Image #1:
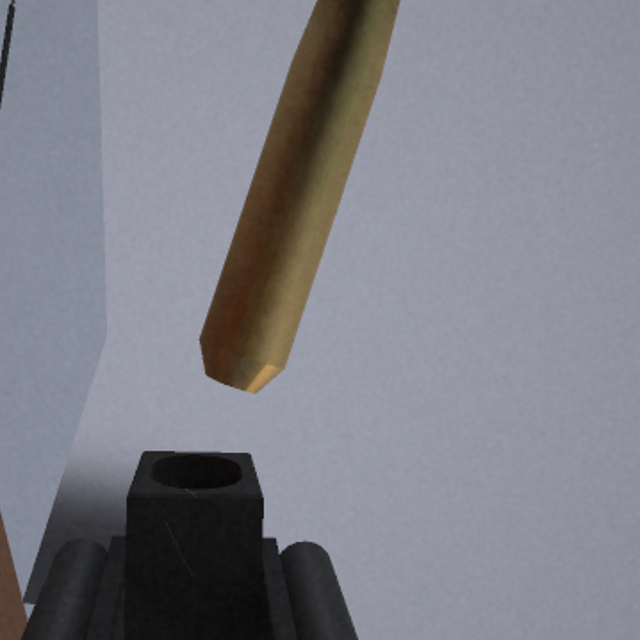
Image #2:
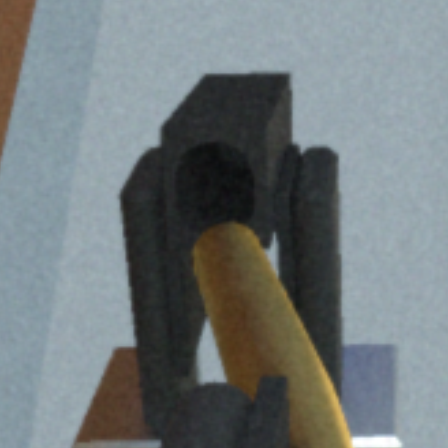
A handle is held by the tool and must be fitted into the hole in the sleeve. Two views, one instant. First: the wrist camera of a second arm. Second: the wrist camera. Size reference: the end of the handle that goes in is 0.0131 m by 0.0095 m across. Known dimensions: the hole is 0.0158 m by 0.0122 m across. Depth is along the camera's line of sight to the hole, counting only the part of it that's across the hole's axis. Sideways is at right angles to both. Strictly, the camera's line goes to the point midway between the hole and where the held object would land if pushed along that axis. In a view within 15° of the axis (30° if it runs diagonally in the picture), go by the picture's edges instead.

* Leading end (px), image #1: (230, 383)
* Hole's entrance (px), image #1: (196, 470)
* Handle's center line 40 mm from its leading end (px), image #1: (330, 82)
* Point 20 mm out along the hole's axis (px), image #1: (200, 322)
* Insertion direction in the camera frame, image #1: [-0.03, 1.00, 0.04]
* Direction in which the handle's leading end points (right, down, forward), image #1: [-0.32, 0.95, -0.02]
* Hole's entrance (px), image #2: (215, 190)
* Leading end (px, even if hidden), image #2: (229, 256)
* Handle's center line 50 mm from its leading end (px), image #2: (300, 434)
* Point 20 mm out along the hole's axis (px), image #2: (188, 240)
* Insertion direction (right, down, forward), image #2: [-0.03, -0.21, 0.98]
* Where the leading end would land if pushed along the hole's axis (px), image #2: (242, 223)
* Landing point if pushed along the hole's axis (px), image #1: (227, 483)

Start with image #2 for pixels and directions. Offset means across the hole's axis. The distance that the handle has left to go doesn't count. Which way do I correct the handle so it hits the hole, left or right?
left

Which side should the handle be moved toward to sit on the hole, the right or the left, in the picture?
left

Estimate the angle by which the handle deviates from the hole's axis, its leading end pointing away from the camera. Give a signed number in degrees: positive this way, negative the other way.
10

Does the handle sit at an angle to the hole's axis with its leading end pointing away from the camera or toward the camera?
Away

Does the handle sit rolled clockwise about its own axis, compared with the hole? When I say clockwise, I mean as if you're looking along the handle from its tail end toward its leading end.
No

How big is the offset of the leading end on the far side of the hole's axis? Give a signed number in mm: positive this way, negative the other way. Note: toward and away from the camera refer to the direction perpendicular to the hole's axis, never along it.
3.3

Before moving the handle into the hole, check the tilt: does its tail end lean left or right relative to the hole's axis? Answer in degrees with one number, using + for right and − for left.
14

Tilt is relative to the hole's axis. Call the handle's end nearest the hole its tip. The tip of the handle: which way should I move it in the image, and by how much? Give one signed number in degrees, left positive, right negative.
-14°

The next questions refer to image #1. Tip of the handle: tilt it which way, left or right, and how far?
17° to the right
